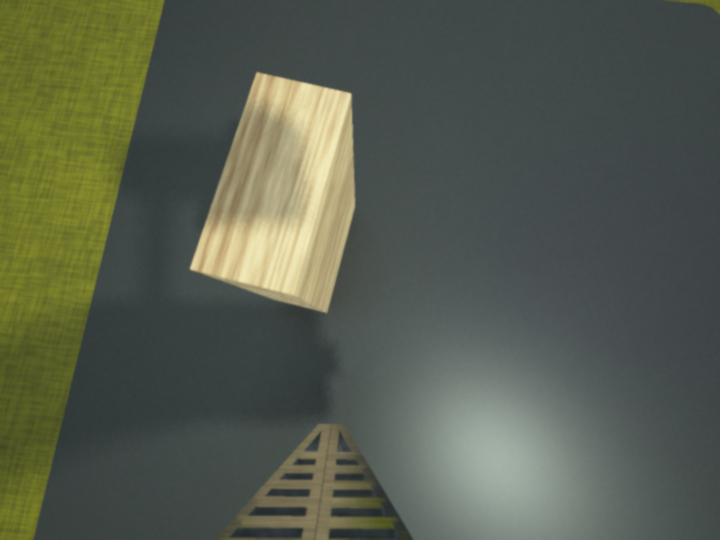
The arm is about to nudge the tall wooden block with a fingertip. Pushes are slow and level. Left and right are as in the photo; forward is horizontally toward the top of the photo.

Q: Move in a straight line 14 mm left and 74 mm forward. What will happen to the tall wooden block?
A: It slides along with almost no turn.

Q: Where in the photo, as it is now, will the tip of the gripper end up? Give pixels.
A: (299, 238)
